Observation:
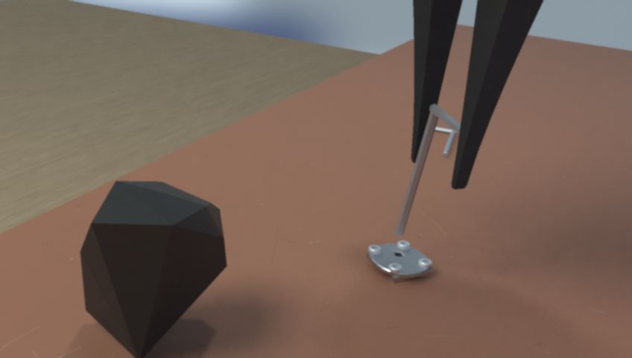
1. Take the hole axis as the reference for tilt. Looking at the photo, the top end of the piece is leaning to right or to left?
right
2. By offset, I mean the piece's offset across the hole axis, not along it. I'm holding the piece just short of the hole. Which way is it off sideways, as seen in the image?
Left.
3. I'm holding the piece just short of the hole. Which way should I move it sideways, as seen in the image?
Right.
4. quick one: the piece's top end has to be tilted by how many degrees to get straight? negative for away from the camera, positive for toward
-7°
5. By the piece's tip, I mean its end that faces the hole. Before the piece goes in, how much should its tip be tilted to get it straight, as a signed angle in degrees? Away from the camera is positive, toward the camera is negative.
-7°
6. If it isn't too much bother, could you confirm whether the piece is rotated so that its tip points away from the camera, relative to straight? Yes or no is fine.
Yes
